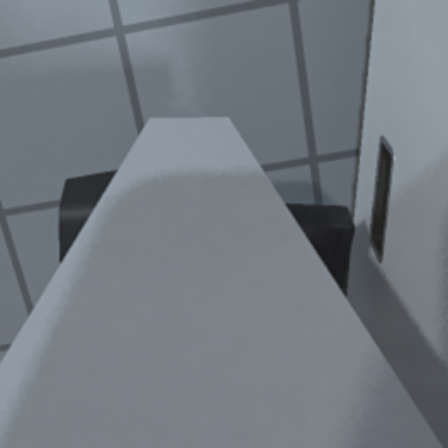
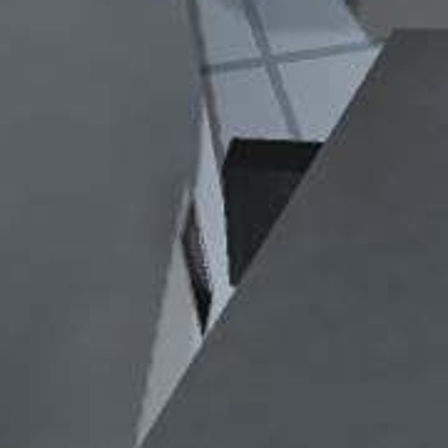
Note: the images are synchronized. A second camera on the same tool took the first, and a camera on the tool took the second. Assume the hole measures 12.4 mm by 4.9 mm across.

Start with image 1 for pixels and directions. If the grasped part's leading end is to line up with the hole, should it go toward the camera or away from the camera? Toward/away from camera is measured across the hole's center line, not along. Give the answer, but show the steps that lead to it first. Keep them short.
Image 1: tip at (343, 257), hole at (381, 199)
Image 2: tip at (229, 213), hole at (197, 269)
Let g be the gap along the axis, d the offset away from image 1's camera, and s the offset downward in image 1
s ≈ 6.8 mm
In image 1 it looks 4.3 mm out along the axis: 0.97 g + 0.25 d - 0.01 s = 4.3
In image 2 it looks -4.5 mm across the axis (down is positive): -0.97 d - 0.26 s = -4.5
Solving: g = 3.8 mm, d = 2.8 mm
=> Toward

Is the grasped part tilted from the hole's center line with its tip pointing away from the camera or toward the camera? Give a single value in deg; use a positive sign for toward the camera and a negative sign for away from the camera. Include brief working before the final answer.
Tip at (343, 257)
30 mm back along its center line: (88, 246)
If it were straight, that would be at (89, 257)
The difference has a component of 1.1 px toward the camera
At about 1.09 px/mm, that's 1.1 / 1.09 = 1.0 mm
Its back end leans asin(1.0 / 30) = 2° that way, so its tip points away from the camera
=> -2

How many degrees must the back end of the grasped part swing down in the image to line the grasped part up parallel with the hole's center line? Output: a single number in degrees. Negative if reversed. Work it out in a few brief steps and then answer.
Tip at (343, 257)
30 mm back along its center line: (88, 246)
If it were straight, that would be at (89, 257)
The difference has a component of 11.0 px up in the image
At about 8.5 px/mm, that's 11.0 / 8.5 = 1.3 mm
Its back end leans asin(1.3 / 30) = 2° that way, so its tip points down in the image
=> 2

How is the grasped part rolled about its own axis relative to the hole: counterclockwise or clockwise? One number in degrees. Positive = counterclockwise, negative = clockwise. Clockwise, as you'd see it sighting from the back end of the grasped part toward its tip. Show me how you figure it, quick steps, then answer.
Across its tip, its midline runs from (335, 297) to (352, 215)
Matched to the hole, that would run from (336, 301) to (350, 211)
So it's rolled about 9° clockwise
=> -9
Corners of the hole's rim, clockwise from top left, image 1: (381, 140), (392, 156), (380, 257), (371, 237)
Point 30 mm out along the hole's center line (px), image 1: (119, 199)
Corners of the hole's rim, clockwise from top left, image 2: (191, 197), (212, 295), (203, 339), (180, 240)
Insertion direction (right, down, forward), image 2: [-1.00, 0.00, 0.03]
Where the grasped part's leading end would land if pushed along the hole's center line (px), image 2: (183, 213)
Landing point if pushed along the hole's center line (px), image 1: (376, 258)

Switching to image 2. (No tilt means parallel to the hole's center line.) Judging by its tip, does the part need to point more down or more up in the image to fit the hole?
down

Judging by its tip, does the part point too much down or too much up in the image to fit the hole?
up
